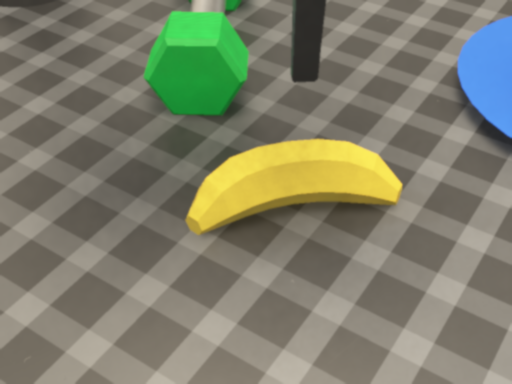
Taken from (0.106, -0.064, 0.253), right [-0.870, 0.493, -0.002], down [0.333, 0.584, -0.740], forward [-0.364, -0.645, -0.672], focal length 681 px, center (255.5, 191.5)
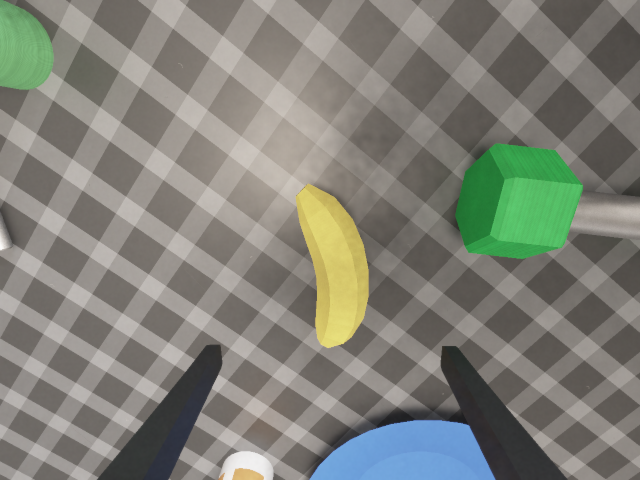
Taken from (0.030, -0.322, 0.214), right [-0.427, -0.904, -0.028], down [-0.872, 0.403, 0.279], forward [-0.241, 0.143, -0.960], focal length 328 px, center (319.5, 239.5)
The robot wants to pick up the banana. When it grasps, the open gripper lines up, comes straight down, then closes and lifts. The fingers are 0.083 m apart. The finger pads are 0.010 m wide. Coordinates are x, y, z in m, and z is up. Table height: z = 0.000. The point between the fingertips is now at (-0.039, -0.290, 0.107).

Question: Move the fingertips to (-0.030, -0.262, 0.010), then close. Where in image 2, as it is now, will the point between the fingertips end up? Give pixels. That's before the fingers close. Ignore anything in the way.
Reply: (285, 269)

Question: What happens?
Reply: A finger hits the banana on the way in.
